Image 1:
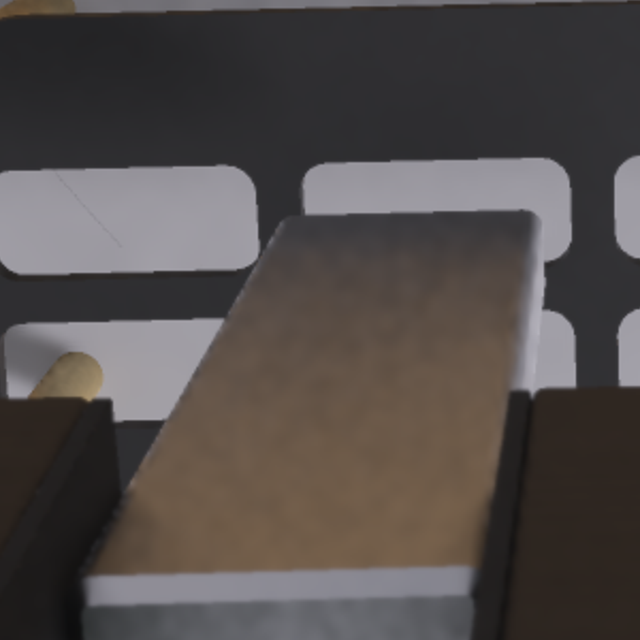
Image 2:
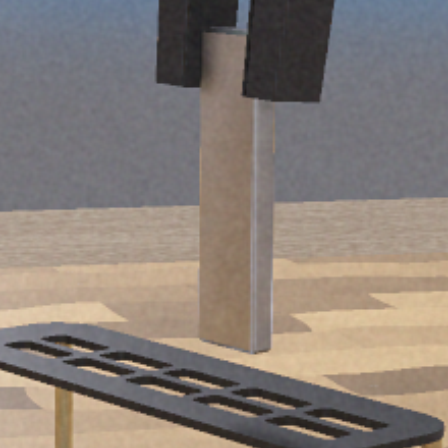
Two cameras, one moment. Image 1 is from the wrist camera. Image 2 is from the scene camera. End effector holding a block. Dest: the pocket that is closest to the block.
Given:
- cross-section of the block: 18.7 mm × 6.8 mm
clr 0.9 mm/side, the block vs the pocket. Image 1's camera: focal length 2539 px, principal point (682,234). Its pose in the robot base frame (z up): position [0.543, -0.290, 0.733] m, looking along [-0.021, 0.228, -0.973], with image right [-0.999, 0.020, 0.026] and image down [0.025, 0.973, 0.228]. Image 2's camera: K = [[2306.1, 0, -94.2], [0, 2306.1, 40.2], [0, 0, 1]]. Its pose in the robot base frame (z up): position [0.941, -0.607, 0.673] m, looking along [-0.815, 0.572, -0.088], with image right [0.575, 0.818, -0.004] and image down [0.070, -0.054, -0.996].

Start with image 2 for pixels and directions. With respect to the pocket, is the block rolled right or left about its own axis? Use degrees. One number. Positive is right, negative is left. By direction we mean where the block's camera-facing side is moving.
0

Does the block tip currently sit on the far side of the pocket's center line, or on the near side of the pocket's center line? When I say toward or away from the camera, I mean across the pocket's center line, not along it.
near side

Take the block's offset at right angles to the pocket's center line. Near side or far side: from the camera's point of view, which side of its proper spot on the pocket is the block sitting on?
Near side
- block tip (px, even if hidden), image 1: (412,256)
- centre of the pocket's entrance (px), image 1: (436,216)
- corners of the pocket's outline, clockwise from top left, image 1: (298,163), (569,157), (572,267), (304,274)
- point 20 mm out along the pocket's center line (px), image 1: (416,280)
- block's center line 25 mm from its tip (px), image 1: (380,352)
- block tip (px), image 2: (234,346)
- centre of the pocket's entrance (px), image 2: (232,405)
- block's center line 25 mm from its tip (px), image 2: (235,238)
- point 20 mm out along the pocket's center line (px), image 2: (233,319)
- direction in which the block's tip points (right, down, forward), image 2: [0.00, 1.00, 0.09]
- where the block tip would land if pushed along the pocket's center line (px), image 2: (234,406)
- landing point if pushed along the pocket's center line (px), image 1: (426,213)

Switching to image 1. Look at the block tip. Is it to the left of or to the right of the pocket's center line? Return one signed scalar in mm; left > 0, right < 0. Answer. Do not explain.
0.7

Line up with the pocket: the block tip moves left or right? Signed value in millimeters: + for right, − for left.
0.7
